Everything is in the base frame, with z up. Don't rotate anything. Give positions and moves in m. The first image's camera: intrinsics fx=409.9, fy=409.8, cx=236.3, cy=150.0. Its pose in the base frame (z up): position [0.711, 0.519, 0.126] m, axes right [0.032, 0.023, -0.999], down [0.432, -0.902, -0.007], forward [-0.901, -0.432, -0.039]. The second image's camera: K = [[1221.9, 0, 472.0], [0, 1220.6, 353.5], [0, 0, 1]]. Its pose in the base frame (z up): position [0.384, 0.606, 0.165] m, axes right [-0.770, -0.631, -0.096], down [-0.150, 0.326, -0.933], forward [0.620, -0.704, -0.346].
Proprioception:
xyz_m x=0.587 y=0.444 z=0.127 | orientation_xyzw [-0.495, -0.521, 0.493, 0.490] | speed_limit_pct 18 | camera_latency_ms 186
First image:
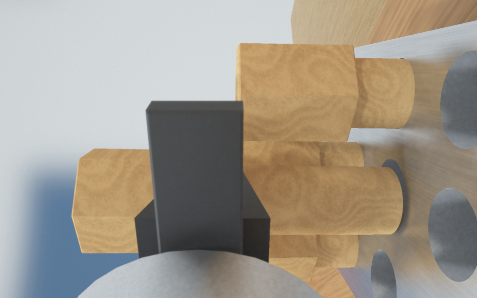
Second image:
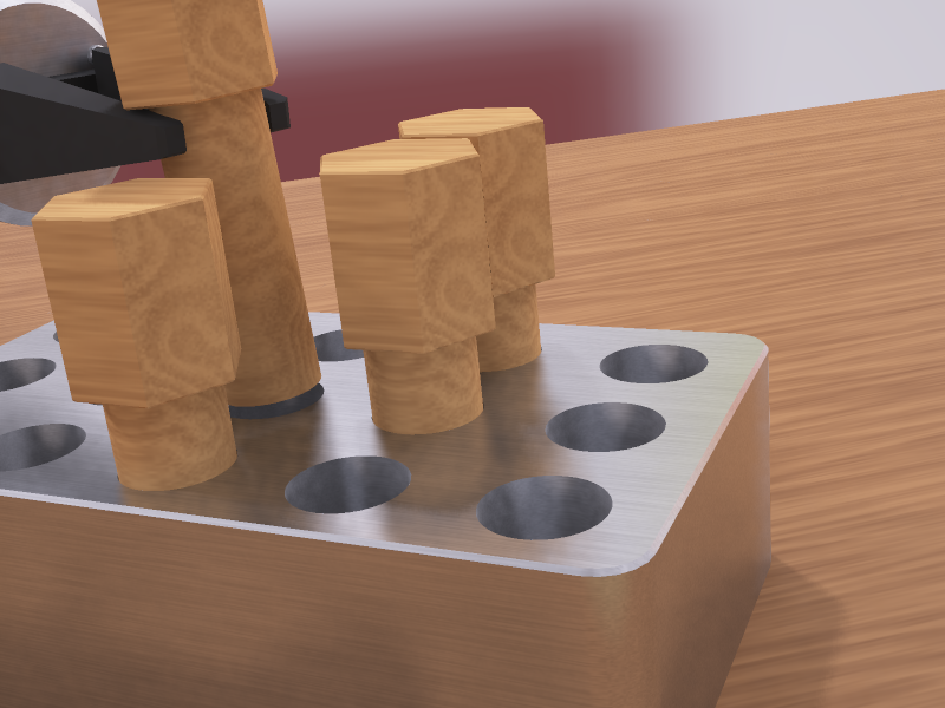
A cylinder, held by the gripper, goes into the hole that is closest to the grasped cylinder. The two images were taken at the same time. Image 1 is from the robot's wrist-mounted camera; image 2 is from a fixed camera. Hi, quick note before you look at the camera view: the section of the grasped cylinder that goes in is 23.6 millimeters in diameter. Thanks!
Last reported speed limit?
18%
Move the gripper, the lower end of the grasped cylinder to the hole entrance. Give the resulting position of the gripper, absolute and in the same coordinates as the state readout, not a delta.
x=0.585 y=0.446 z=0.125
